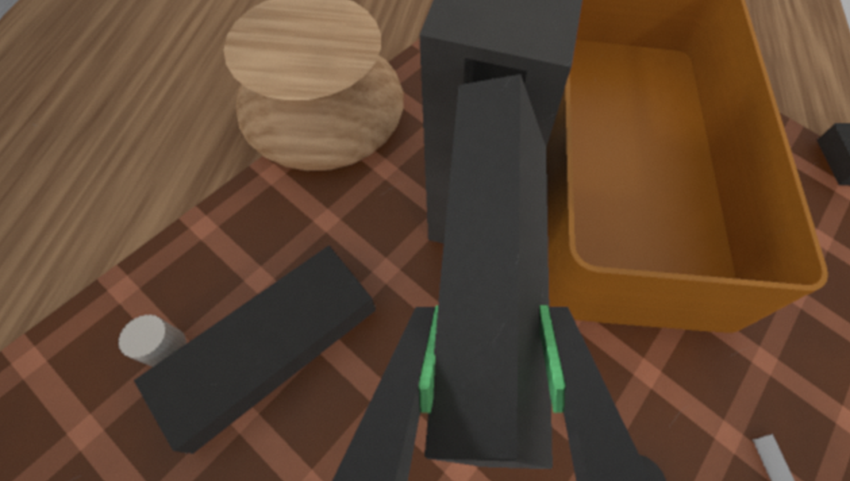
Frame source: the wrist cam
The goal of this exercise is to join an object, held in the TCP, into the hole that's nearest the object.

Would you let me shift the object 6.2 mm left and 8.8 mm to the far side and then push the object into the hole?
Not yet. Tilt the object's back end 9° left, pivoting on its tip. Roll it 21° clockwise, as seen from its back end. Then make that move, and slide it straight in.

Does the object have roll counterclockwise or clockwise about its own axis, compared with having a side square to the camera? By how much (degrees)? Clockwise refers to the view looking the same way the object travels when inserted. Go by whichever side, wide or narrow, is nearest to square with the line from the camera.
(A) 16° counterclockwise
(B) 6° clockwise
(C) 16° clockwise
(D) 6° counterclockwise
A

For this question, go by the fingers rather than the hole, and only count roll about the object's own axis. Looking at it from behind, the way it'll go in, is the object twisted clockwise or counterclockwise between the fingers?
counterclockwise

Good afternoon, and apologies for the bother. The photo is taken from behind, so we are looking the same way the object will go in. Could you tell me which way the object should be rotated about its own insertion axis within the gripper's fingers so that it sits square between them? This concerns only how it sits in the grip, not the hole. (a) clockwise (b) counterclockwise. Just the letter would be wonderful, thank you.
a

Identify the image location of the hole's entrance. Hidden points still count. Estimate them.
[490, 103]

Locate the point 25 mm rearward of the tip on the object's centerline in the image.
[503, 179]

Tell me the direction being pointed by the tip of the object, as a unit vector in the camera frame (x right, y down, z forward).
[0.04, -0.86, 0.51]

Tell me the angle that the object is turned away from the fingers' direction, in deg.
44°

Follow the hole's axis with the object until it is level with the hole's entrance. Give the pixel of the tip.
[511, 92]

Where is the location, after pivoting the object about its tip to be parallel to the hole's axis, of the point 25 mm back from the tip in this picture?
[491, 177]
